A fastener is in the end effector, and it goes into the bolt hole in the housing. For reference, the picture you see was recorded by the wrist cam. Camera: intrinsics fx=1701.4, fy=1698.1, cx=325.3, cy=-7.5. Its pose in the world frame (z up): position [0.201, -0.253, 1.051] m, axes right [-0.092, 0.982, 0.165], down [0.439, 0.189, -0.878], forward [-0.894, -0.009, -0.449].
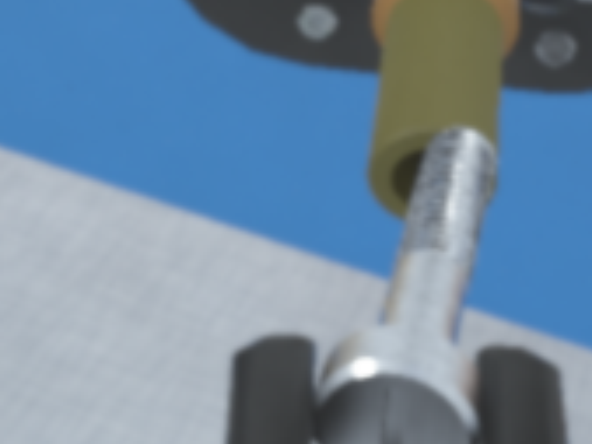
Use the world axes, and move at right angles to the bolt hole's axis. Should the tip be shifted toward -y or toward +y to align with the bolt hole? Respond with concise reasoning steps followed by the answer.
Move to the right ≈ -2.4 mm, along [0.01, 0.99, 0.13]
Move further from the camera ≈ 4.1 mm, along [-0.12, 0.13, -0.98]
y: -2.4 × 0.99 + 4.1 × 0.13 = -1.8 mm
Final answer: -y
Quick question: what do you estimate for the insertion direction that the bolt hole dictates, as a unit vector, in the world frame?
[-0.99, -0.01, 0.12]
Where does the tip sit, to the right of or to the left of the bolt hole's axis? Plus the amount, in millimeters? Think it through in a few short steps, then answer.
Tip at [461, 156], bolt hole at [431, 181]
Gap along the axis ≈ 1.4 mm
Pushed straight in, it lands at [461, 146]
Its miss has a component of 27.5 px to the right
Scale that way ≈ 11.63 px/mm
Offset = 27.5 / 11.63 = 2.4 mm
Final answer: Right, 2.4 mm
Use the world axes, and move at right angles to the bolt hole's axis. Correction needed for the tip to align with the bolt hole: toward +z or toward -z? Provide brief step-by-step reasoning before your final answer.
Move to the right ≈ -2.4 mm, along [0.01, 0.99, 0.13]
Move further from the camera ≈ 4.1 mm, along [-0.12, 0.13, -0.98]
z: -2.4 × 0.13 + 4.1 × -0.98 = -4.3 mm
Final answer: -z
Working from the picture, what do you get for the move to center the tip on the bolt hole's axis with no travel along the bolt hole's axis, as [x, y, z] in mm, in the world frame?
[-0.5, -1.8, -4.4]
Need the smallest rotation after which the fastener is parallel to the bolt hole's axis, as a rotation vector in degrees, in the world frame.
[1, 6, 6]
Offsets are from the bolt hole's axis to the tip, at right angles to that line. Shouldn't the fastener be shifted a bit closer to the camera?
No
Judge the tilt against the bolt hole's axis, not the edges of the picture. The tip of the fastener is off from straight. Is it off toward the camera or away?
away
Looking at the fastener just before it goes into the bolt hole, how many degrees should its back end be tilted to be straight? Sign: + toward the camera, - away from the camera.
-7°
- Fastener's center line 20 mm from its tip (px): [427, 293]
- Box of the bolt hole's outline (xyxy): [390, 148, 472, 212]
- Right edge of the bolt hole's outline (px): [472, 184]
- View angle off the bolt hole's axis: 39°
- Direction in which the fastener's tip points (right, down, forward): [0.20, -0.43, 0.88]
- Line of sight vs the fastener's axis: 32°
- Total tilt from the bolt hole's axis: 9°
